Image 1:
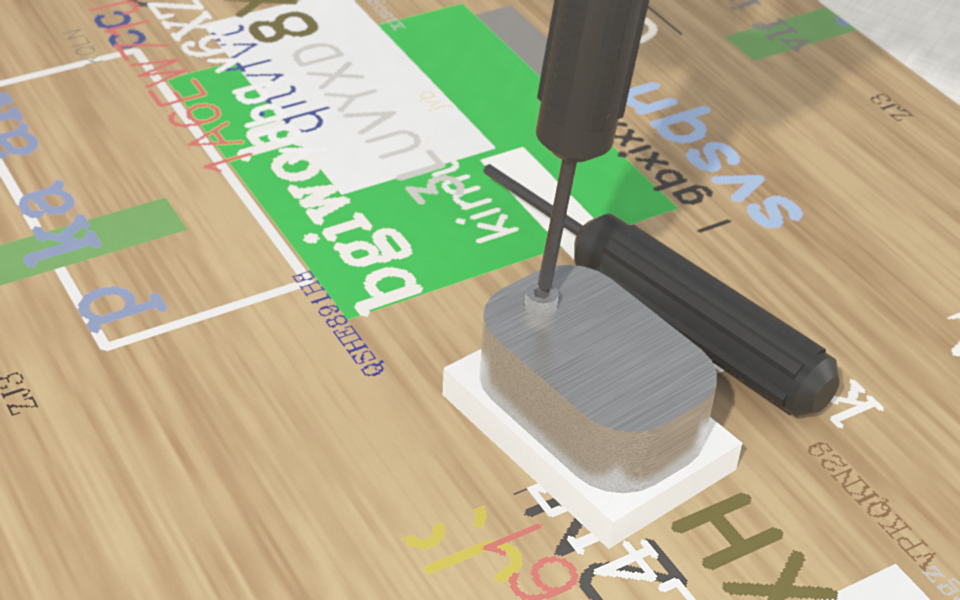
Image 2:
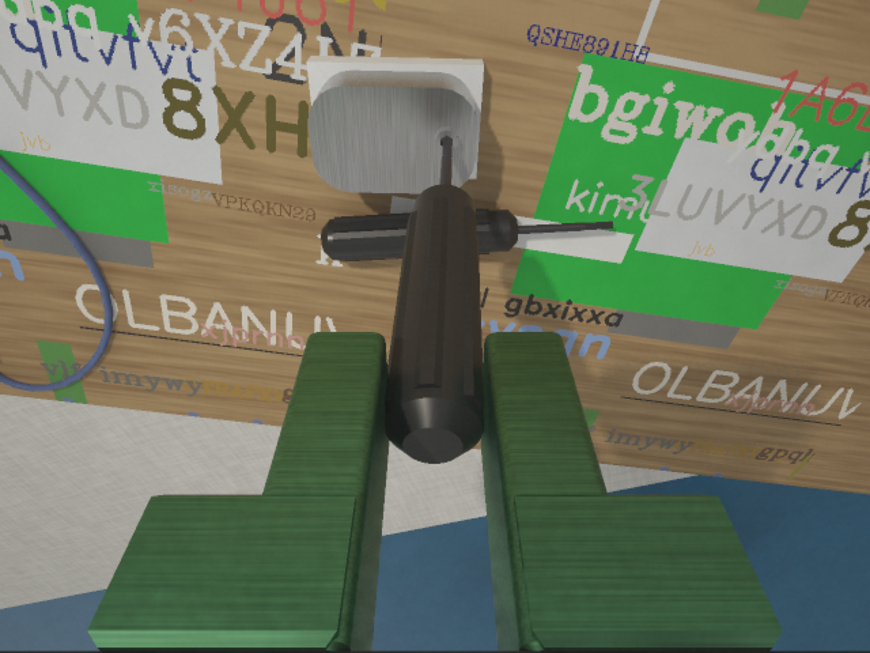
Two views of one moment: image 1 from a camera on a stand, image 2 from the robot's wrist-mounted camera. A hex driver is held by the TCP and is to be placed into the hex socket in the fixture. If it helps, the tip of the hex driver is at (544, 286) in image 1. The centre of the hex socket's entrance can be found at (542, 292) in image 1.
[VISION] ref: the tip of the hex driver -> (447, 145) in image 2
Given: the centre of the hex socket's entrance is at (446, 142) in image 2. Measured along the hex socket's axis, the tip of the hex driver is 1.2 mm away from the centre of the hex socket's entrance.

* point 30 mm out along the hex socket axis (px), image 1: (553, 174)
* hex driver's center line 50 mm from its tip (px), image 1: (585, 79)
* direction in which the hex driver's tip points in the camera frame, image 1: [-0.13, 0.76, 0.64]
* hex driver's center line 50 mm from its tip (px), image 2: (442, 242)
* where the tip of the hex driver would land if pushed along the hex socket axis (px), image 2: (447, 144)
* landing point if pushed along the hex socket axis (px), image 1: (543, 290)

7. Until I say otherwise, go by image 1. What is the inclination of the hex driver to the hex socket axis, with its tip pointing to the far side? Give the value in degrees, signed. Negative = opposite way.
-1

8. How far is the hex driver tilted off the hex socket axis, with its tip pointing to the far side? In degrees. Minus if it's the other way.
-1

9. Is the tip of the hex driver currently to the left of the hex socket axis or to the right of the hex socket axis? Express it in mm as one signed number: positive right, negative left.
+0.3

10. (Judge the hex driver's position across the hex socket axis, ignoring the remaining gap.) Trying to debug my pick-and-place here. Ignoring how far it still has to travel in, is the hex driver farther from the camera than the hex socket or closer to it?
Farther
